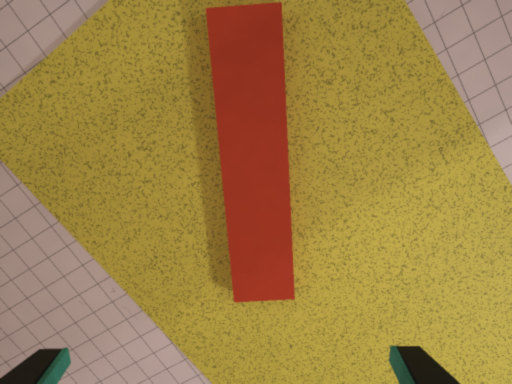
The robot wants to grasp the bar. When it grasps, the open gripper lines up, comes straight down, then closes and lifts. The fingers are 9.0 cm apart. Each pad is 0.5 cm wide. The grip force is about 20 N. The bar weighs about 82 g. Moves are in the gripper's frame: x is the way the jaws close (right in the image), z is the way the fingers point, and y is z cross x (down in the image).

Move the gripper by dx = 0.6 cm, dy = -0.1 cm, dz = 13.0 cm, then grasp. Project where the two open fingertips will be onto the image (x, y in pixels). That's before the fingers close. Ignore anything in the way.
(181, 205) and (329, 203)

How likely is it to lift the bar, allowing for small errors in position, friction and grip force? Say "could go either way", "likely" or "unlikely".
could go either way

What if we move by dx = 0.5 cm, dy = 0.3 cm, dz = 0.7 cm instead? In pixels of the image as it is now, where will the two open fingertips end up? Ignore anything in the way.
(98, 347) and (397, 345)
